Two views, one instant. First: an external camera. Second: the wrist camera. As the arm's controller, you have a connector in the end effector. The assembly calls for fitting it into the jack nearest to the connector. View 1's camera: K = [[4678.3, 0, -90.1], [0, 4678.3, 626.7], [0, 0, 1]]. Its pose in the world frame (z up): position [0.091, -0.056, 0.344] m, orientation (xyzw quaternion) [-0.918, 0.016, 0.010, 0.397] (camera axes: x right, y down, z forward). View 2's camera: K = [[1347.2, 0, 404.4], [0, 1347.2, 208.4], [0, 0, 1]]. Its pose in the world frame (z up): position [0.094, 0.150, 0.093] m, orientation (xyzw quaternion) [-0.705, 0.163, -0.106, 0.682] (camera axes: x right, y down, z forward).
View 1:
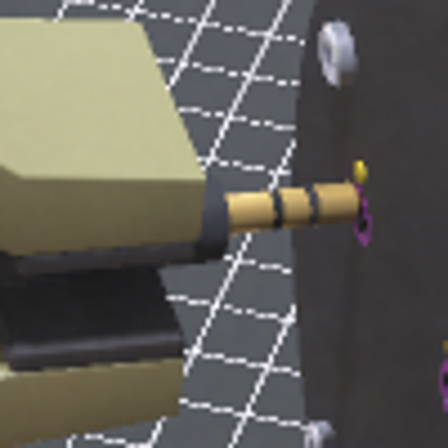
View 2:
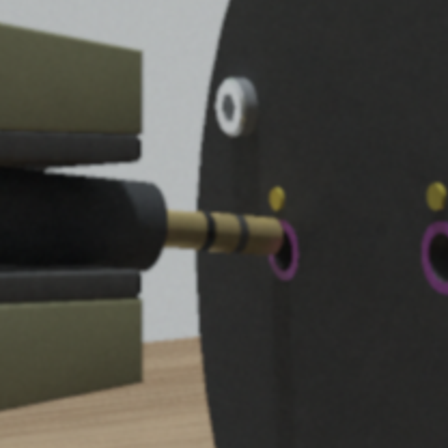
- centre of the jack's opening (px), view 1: [360, 214]
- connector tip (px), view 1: [354, 201]
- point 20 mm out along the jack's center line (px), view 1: [144, 253]
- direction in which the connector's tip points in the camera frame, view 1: [0.93, -0.13, 0.34]
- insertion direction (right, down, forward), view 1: [0.97, -0.19, 0.15]
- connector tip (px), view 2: [275, 237]
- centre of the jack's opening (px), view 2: [283, 250]
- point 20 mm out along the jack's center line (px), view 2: [80, 274]
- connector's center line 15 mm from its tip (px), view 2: [134, 226]
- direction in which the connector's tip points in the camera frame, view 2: [0.76, 0.08, 0.65]
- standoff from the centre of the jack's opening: 0 mm
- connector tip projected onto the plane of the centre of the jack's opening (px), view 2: [279, 237]
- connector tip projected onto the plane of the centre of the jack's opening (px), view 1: [358, 200]
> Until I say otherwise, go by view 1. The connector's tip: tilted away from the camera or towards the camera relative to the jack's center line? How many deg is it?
11 degrees away
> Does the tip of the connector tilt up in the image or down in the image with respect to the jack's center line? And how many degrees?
4 degrees down
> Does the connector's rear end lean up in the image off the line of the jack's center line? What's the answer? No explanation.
yes
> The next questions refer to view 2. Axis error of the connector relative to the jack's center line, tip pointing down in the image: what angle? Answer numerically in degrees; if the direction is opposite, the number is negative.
9
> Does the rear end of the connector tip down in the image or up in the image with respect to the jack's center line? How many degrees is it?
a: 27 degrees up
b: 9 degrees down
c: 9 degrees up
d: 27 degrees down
c
